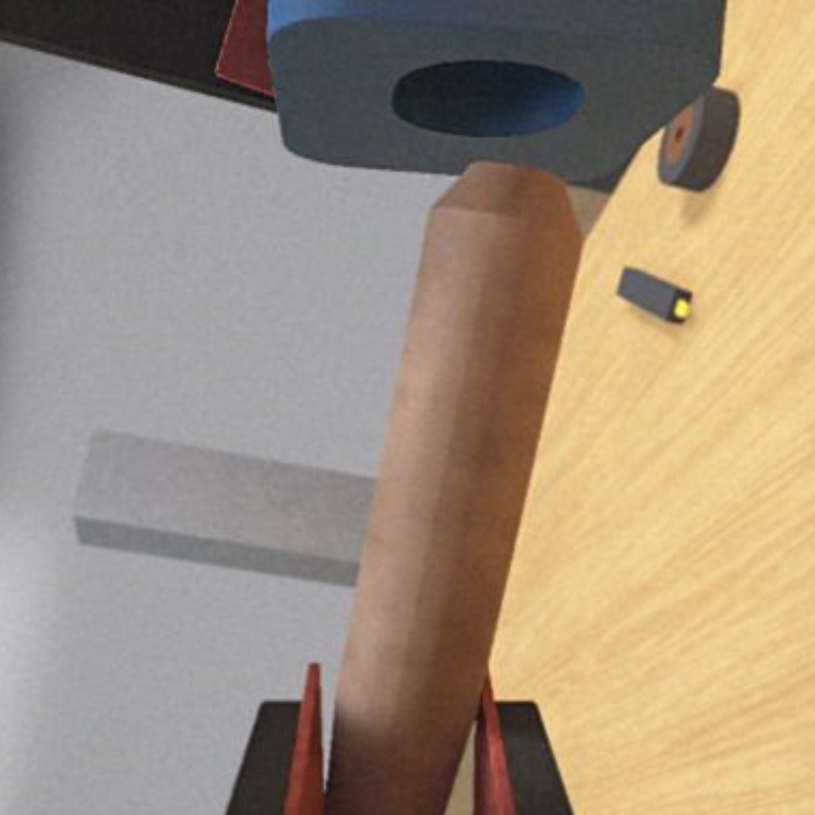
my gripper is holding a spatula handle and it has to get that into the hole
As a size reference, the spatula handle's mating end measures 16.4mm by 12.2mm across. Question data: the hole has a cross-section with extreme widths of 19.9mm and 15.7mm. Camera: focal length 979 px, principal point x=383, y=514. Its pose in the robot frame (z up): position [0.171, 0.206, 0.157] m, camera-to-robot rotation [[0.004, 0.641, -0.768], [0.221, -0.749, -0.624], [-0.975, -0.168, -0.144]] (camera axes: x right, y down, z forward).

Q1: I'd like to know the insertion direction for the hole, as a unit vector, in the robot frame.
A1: [-0.56, 0.82, 0.12]
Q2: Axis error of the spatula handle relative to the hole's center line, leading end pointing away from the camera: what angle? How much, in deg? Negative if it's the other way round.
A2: -6
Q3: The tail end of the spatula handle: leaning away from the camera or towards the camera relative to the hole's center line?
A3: Away
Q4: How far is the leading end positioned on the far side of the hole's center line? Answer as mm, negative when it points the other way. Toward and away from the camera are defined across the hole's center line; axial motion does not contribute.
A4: -6
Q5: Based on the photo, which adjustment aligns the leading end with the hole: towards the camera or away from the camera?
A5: Away
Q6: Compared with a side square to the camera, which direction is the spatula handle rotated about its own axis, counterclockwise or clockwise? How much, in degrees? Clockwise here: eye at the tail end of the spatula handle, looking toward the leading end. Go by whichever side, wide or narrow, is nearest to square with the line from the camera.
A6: 7° counterclockwise
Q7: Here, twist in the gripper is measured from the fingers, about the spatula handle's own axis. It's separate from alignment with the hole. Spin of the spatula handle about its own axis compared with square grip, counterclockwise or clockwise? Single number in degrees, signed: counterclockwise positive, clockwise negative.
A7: 12
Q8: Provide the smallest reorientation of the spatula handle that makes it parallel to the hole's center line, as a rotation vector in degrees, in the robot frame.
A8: [6, 3, 8]
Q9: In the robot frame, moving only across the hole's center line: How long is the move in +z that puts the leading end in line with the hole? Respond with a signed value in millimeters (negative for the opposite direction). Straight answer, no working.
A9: 2
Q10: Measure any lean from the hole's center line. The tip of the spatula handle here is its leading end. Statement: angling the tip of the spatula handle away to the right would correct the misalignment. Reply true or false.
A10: false
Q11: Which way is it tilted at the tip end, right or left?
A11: right
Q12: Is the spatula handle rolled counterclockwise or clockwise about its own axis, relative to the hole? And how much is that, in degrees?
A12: 15° counterclockwise
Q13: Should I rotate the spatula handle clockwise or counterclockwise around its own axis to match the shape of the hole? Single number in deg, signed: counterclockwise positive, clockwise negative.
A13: -15
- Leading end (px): x=519, y=175
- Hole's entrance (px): x=484, y=103
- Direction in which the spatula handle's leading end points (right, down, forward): [0.19, -0.96, -0.21]
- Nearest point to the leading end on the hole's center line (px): x=478, y=191
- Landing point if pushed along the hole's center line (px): x=526, y=80
